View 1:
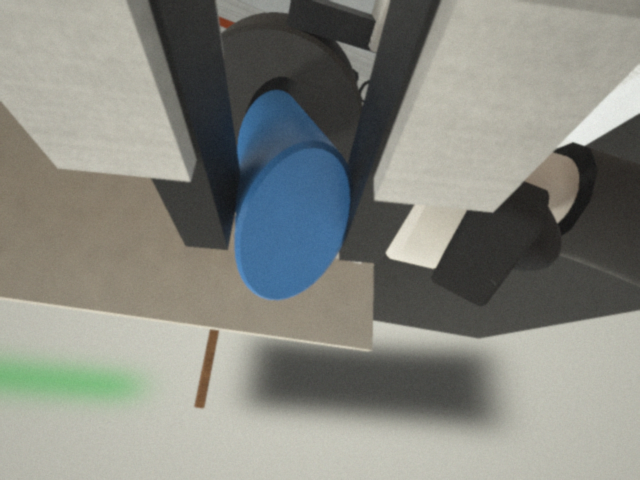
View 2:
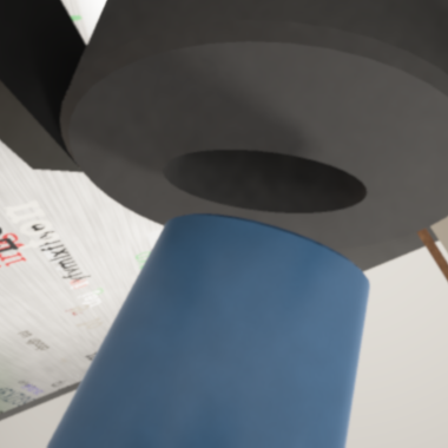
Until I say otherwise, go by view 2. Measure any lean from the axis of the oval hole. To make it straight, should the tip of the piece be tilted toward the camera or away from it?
The tip should be tilted 7.9° toward the camera.

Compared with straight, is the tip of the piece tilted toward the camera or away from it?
The tip is tilted 7.9° away from the camera.

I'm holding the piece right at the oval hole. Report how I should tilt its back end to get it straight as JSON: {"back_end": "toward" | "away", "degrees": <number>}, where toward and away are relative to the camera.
{"back_end": "away", "degrees": 7.9}

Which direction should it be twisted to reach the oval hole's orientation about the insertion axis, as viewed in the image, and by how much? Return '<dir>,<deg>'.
clockwise,3.0

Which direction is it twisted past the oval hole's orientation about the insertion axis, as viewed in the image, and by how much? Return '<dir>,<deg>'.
counterclockwise,3.0

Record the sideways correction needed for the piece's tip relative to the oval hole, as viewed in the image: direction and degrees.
Left, 12.4°

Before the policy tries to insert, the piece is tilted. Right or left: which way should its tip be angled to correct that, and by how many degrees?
Left, 12.4 degrees

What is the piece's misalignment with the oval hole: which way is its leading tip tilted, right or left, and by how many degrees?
Right, 12.4 degrees

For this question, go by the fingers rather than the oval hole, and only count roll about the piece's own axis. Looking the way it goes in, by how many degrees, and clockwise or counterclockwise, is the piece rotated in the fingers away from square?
It's rotated 13.0° clockwise away from square.

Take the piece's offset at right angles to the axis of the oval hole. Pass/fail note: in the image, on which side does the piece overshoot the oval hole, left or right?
Right
